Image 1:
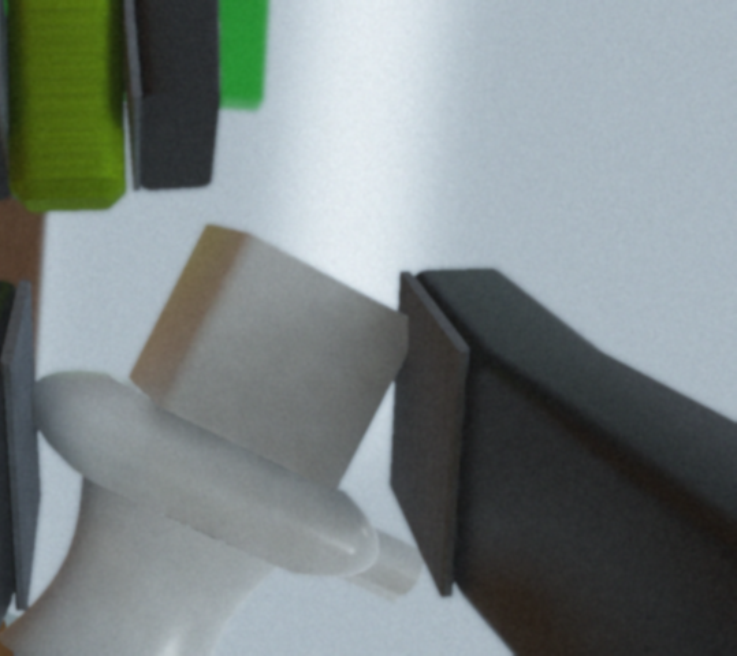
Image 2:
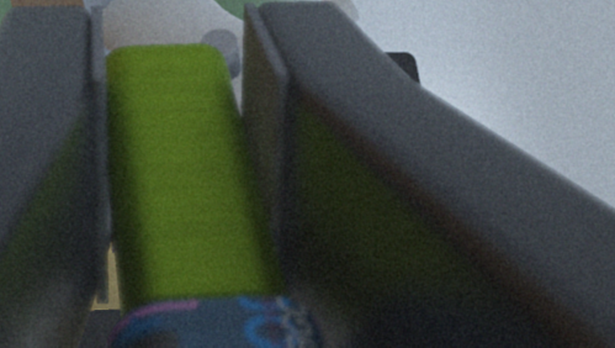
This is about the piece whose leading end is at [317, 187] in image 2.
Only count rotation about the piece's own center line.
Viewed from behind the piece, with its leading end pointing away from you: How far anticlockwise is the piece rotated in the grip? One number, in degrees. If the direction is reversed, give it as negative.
-12
